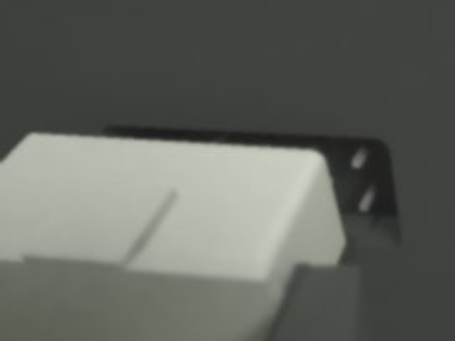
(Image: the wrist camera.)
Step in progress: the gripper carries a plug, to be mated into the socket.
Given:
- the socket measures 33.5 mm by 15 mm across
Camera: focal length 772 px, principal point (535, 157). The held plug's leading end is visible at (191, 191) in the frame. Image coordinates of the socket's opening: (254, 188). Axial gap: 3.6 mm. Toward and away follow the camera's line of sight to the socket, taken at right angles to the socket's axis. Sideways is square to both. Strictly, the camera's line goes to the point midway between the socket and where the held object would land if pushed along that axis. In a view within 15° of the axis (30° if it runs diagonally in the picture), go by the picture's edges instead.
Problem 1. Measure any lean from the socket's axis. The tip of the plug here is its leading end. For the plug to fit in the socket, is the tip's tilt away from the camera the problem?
No
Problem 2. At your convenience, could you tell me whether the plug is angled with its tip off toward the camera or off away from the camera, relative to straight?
Toward
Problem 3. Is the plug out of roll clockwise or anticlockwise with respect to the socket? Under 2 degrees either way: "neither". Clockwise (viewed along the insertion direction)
neither
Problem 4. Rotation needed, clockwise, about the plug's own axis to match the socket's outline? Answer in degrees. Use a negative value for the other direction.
-1
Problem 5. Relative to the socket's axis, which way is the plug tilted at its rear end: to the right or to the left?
Right
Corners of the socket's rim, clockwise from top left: (98, 124), (388, 138), (403, 249), (136, 232)
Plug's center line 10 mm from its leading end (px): (146, 258)
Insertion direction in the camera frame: [0.12, -0.52, 0.85]
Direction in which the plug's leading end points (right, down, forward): [0.11, -0.64, 0.76]
